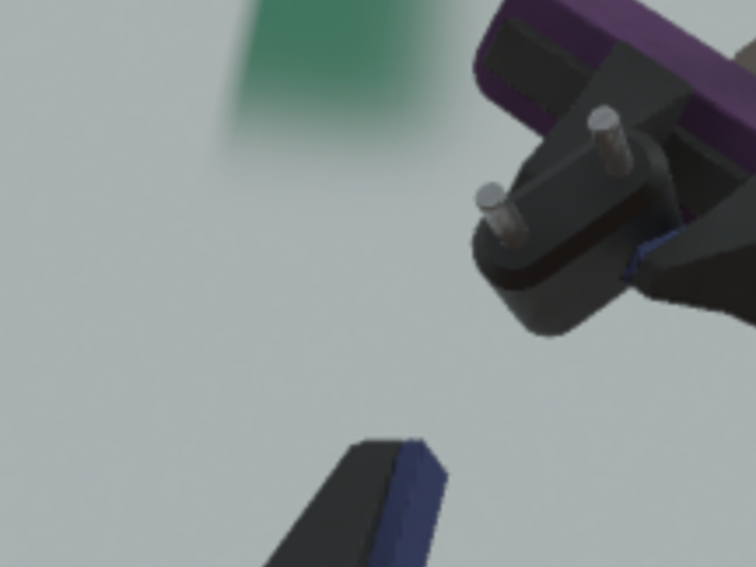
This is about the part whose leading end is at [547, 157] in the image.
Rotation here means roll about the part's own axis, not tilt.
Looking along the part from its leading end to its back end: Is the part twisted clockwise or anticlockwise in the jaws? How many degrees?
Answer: Clockwise, 18°
